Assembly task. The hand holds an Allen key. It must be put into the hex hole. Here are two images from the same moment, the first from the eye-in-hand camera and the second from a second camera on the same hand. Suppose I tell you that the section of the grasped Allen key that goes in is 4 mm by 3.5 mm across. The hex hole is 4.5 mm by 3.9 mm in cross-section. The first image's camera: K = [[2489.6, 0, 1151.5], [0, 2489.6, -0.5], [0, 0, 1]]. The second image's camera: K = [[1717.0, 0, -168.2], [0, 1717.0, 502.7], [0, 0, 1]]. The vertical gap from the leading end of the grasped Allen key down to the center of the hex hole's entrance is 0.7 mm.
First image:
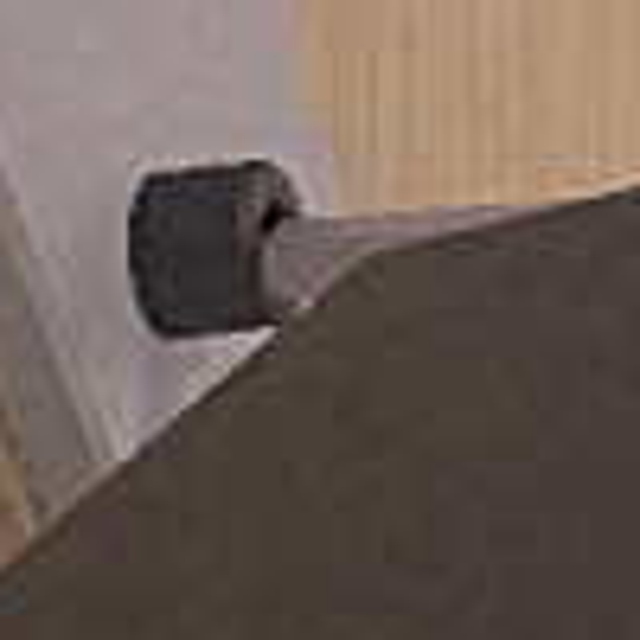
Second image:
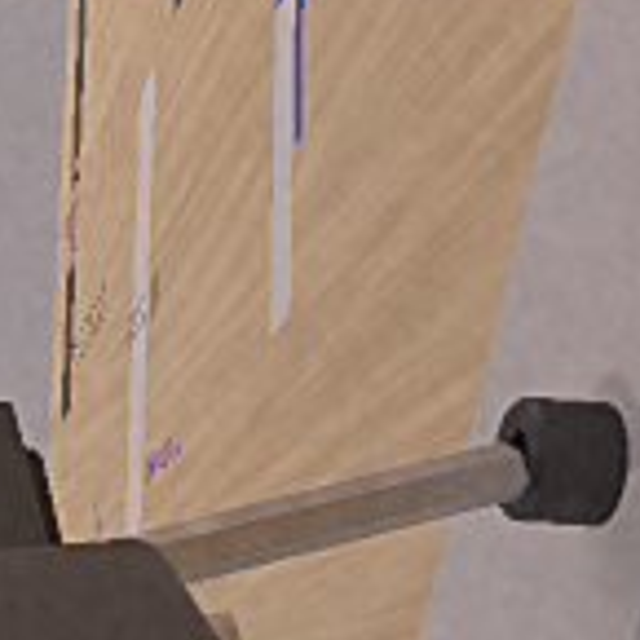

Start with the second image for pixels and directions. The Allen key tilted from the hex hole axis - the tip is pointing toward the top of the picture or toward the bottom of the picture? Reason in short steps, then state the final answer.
Tip at (512,469)
20 mm back along its center line: (245,537)
If it were straight, that would be at (216,449)
The difference has a component of 83.7 px toward the bottom of the picture
At about 15.1 px/mm, that's 83.7 / 15.1 = 5.5 mm
Its back end leans asin(5.5 / 20) = 16° that way, so its tip points toward the top of the picture
Final answer: up

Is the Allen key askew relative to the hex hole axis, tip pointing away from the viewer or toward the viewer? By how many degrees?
away, 14°
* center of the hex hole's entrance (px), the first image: (279,242)
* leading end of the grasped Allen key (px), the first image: (283,261)
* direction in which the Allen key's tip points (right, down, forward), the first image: [-0.92, 0.10, 0.38]
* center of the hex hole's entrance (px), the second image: (514,458)
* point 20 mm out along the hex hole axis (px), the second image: (222,439)
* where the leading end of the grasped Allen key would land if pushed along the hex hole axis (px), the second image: (522,470)
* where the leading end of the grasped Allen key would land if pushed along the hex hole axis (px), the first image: (269,263)

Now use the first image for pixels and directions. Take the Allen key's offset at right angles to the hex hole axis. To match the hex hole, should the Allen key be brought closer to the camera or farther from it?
Farther
